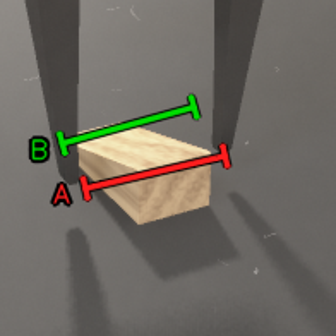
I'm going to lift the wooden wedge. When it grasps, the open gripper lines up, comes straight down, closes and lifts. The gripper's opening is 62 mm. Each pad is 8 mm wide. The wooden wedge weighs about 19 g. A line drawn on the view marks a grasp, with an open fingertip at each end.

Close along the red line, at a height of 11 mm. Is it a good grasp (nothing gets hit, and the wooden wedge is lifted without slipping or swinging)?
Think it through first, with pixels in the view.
Open fingertips: (85, 188) and (225, 156)
Way in: clear.
The fingers overlap it by 10 mm from their tips.
Width at the pads: 31 mm
Once gripped, the pads press on it head-on.
Weight: about 19 g
Center of mass: (141, 166), 12 mm horizontally from the middle of where it's gripped
The pads can hold that.
Answer: Yes.
